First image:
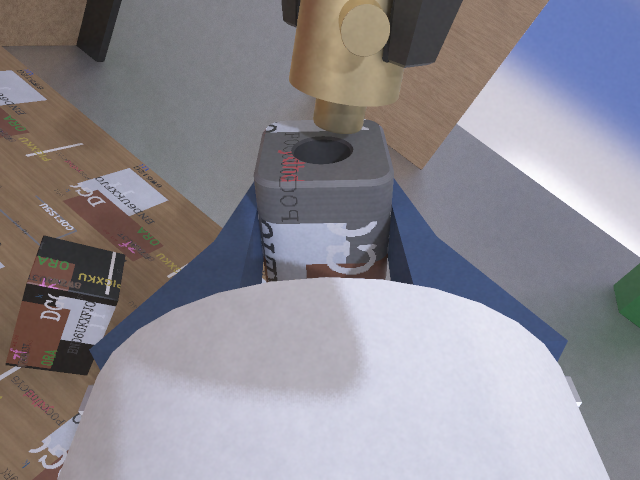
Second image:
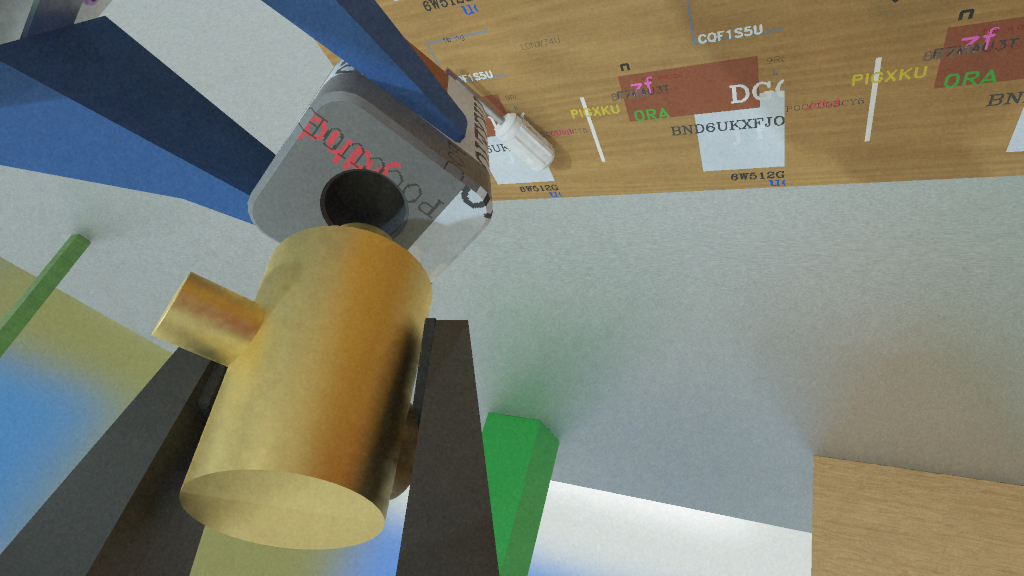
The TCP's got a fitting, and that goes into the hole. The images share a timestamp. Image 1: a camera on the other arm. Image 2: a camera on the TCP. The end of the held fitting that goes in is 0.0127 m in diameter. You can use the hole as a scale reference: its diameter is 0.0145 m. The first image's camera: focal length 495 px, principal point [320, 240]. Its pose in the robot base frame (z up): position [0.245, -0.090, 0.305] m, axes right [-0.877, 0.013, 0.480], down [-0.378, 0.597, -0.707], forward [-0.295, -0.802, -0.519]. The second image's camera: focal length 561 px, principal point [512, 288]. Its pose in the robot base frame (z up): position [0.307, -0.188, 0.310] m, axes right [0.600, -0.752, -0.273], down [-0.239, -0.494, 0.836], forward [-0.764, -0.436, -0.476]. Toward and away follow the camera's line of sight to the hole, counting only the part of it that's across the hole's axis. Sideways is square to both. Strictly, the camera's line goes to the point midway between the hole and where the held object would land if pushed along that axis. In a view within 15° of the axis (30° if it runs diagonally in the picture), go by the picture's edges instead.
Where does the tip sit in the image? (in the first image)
[337, 124]
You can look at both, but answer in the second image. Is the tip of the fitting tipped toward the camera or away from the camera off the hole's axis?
Toward
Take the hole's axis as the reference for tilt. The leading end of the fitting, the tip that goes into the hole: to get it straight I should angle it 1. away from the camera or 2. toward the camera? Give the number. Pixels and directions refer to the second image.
1
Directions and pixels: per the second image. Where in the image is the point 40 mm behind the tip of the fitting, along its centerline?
[303, 454]
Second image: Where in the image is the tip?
[363, 248]
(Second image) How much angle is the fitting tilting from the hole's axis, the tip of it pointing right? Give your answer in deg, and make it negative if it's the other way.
1
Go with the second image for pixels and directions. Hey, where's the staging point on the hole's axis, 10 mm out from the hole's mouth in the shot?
[356, 238]
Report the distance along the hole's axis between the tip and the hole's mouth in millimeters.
5.3 mm
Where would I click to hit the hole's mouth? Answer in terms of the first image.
[322, 149]
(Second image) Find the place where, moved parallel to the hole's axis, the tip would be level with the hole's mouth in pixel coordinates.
[367, 233]
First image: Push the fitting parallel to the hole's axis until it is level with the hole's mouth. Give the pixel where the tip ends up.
[337, 143]
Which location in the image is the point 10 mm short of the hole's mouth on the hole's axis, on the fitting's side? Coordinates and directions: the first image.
[321, 112]
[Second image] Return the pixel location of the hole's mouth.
[364, 209]
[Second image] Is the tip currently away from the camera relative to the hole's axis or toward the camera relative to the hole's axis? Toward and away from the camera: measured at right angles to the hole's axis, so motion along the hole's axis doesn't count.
Away
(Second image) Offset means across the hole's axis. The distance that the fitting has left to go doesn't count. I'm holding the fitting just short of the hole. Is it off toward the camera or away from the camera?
It's off away from the camera.
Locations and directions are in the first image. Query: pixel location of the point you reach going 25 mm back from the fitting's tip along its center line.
[355, 19]
